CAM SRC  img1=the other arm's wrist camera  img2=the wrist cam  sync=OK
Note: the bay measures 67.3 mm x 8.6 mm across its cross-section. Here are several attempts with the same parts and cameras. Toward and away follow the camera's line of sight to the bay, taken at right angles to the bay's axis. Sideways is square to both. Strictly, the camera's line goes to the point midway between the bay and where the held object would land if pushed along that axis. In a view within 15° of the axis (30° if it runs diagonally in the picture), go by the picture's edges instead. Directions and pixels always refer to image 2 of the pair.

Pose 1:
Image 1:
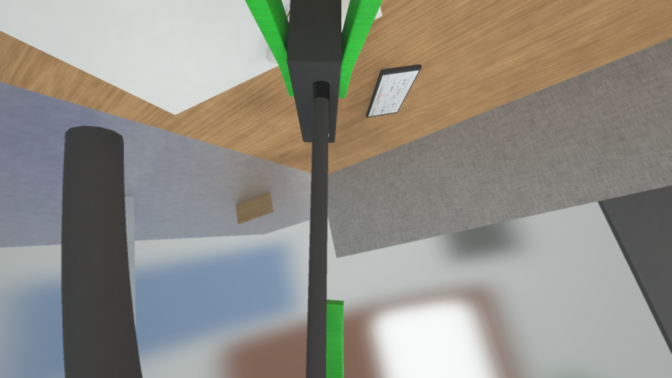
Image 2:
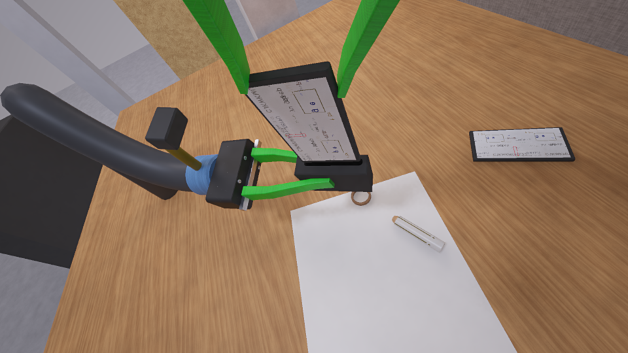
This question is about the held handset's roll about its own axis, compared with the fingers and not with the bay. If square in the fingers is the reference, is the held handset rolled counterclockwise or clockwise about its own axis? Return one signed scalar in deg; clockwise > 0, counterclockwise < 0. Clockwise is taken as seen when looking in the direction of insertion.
8
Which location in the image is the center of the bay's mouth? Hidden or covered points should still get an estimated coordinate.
(332, 162)
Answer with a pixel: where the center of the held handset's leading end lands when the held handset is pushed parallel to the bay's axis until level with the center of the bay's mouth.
(331, 162)
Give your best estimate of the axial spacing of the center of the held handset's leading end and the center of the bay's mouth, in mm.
9

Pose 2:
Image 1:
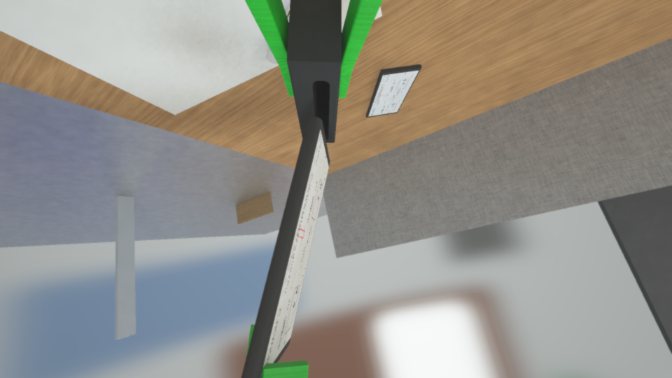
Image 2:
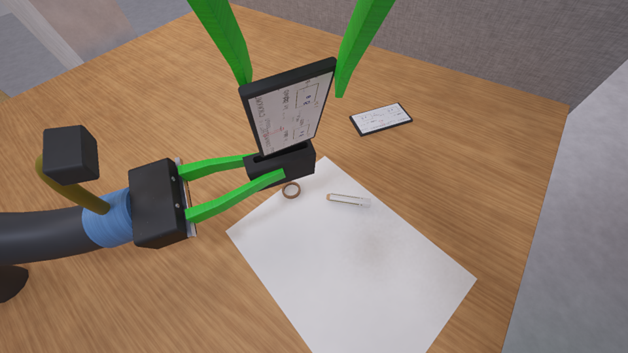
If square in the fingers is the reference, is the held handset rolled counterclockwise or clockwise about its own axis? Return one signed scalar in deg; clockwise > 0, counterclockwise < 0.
-25
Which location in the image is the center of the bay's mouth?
(281, 152)
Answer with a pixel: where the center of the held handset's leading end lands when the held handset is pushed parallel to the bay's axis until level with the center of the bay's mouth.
(288, 150)
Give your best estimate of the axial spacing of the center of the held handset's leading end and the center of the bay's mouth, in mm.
13

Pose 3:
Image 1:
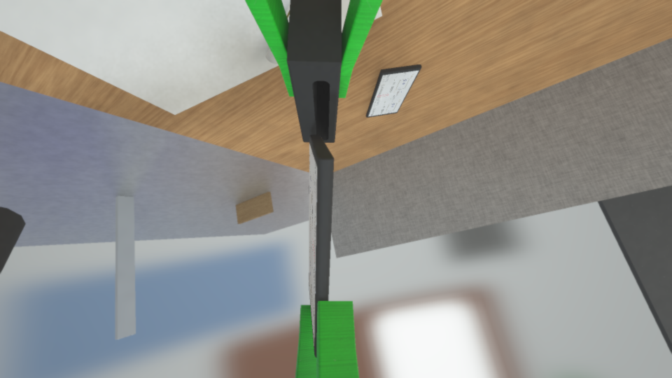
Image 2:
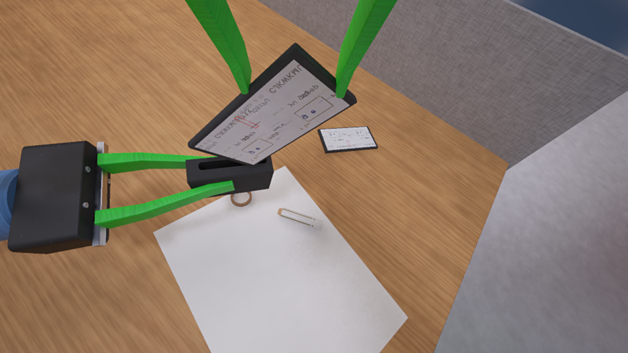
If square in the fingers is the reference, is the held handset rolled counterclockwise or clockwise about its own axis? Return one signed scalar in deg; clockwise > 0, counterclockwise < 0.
-11
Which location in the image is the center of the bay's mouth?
(234, 162)
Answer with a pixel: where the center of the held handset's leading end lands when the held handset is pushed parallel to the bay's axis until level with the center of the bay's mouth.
(225, 164)
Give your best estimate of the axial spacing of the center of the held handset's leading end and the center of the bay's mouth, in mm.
22

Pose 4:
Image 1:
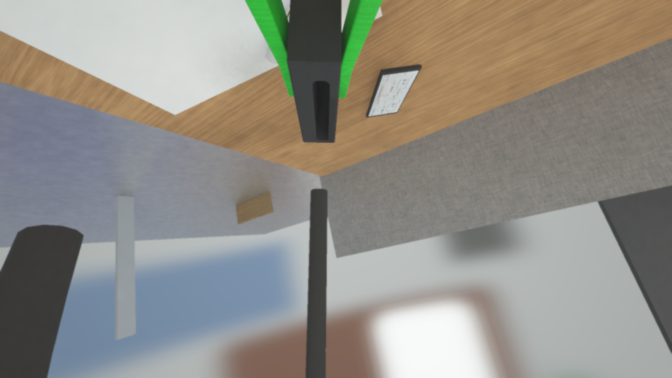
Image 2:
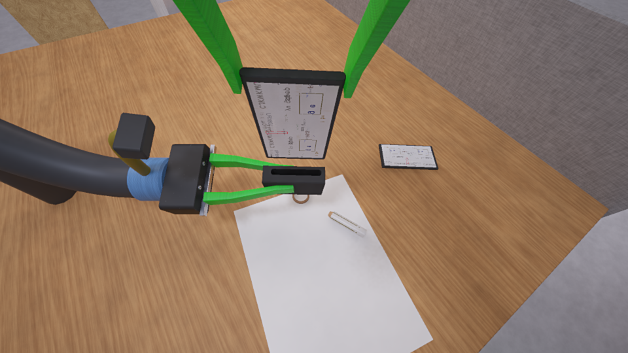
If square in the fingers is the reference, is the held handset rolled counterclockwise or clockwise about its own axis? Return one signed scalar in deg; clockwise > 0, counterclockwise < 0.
0
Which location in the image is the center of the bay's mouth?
(296, 172)
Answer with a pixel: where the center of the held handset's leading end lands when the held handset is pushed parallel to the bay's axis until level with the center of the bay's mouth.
(296, 172)
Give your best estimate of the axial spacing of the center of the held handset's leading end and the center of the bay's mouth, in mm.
53

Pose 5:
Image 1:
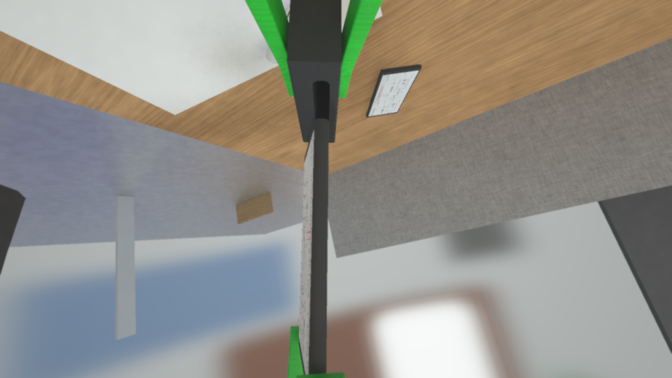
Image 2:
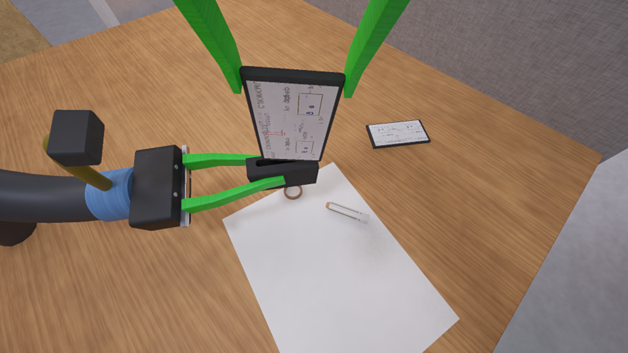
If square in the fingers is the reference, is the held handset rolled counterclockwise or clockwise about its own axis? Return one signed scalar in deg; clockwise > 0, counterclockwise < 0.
0
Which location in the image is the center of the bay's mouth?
(284, 159)
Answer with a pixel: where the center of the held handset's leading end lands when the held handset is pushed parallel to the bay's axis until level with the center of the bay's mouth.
(292, 162)
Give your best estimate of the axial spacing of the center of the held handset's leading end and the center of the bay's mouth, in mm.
13

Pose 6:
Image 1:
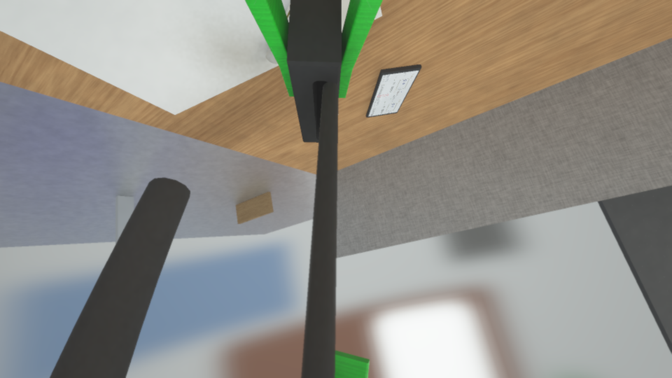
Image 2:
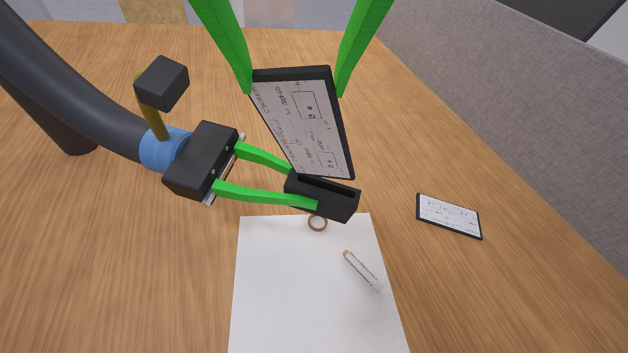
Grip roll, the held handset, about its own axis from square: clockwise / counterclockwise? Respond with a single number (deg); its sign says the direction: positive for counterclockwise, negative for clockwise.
-17
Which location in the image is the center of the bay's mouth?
(326, 186)
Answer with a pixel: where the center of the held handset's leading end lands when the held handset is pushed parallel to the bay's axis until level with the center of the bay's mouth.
(322, 180)
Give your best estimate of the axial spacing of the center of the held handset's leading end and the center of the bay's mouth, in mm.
15
